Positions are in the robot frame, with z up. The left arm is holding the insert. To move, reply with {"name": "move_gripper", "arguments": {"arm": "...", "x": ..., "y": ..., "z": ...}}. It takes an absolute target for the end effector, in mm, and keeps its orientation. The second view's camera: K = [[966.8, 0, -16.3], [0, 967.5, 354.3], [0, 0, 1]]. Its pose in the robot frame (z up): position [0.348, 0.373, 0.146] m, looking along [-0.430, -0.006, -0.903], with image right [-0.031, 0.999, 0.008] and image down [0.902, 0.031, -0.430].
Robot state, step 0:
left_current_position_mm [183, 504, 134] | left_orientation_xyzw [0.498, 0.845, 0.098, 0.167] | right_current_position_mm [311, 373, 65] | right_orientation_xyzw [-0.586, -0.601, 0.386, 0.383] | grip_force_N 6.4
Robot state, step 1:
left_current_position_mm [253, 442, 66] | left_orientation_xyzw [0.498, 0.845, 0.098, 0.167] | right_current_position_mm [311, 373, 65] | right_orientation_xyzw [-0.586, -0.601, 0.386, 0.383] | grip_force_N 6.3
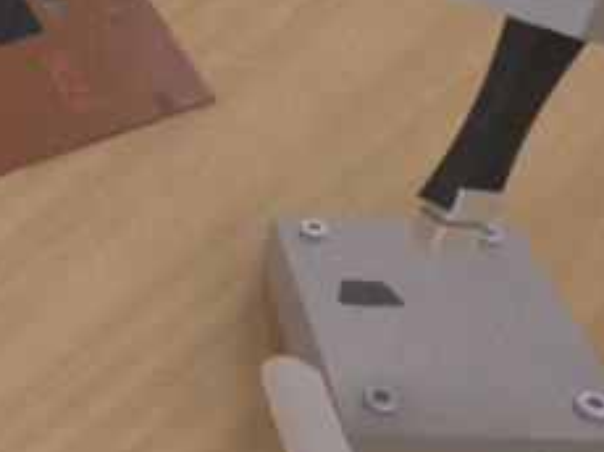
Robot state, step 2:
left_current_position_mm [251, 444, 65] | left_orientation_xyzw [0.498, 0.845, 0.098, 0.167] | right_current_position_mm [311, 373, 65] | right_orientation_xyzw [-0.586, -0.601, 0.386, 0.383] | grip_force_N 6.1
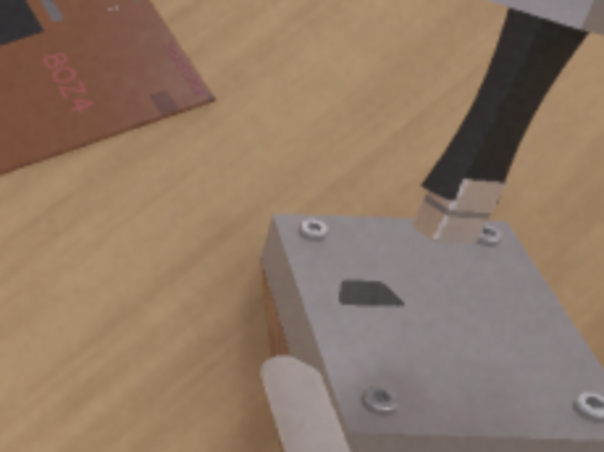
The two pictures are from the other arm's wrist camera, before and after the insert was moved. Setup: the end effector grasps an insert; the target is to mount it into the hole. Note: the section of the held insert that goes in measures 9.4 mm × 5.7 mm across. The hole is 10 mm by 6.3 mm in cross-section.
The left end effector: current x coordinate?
251 mm
